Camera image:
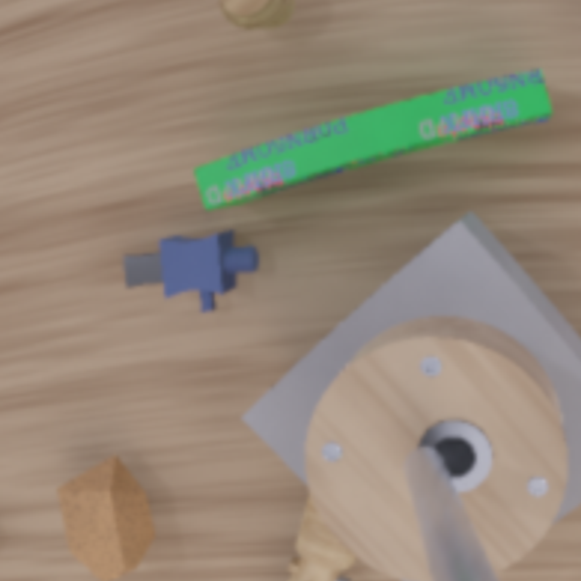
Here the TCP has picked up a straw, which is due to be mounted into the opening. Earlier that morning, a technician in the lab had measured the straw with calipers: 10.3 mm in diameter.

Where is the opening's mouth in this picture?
(454, 457)

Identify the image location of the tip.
(423, 466)

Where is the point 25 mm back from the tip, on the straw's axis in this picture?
(432, 490)

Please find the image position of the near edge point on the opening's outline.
(459, 436)

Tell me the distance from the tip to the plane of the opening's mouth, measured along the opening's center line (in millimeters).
9 mm

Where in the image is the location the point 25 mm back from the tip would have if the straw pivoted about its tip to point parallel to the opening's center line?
(412, 503)

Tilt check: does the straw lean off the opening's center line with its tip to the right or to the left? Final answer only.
left

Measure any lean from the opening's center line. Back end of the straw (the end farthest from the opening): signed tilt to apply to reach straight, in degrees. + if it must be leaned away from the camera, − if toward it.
9°

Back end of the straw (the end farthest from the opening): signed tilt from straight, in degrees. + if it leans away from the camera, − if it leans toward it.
-9°
